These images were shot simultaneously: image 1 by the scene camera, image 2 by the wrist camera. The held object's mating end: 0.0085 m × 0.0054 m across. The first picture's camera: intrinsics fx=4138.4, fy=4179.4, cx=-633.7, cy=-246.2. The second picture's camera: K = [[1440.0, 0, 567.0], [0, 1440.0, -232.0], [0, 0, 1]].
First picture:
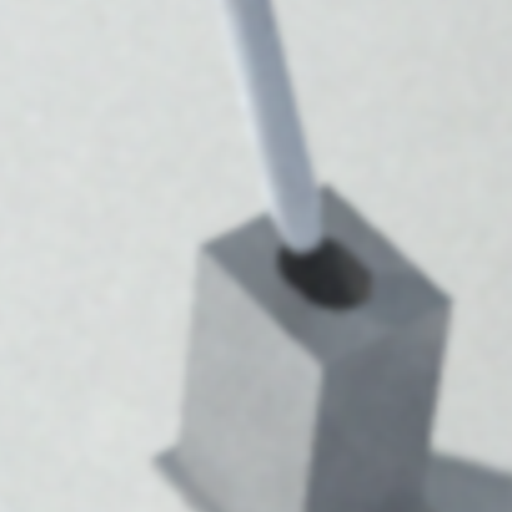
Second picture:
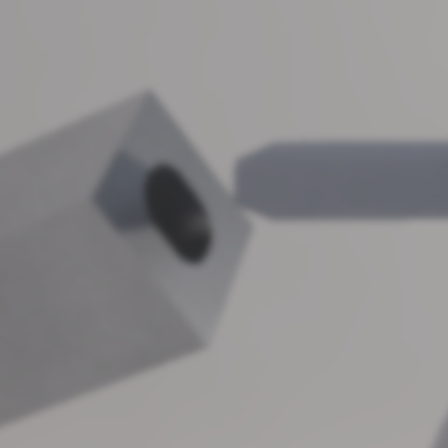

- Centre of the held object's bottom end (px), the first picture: (303, 240)
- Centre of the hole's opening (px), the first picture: (324, 272)
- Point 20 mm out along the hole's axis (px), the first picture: (341, 143)
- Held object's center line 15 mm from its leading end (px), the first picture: (272, 117)
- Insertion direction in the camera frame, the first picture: [0.06, 0.77, 0.63]
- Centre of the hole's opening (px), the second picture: (179, 213)
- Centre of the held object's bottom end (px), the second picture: (237, 181)
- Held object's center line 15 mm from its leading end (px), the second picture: (374, 180)
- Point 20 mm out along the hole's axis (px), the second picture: (335, 148)
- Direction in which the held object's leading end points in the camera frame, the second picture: [-1.00, 0.02, 0.05]
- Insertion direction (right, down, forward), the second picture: [-0.88, 0.41, 0.24]
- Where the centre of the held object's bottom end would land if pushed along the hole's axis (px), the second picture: (191, 200)
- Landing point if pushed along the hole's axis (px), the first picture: (298, 278)
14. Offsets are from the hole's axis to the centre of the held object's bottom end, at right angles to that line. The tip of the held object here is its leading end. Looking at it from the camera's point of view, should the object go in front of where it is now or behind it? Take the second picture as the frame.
front
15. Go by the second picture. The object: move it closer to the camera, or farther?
Closer
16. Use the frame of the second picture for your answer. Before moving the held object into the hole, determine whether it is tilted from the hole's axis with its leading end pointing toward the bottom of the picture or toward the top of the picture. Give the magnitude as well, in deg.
21 degrees up
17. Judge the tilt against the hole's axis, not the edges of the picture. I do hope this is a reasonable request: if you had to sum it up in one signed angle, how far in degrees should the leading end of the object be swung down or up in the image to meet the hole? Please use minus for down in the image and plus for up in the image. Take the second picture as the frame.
-21°
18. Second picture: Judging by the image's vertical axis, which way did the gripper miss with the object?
Up
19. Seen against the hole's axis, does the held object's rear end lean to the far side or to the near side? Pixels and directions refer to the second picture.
Far side
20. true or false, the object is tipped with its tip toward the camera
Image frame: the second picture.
true
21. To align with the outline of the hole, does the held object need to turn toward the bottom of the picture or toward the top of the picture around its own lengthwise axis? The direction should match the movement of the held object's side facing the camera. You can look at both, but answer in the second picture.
Down
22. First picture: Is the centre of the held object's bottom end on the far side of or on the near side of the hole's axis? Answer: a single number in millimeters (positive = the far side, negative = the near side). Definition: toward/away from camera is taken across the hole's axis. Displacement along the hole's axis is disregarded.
-1.5
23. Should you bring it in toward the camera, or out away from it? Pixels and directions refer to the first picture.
Out away from it
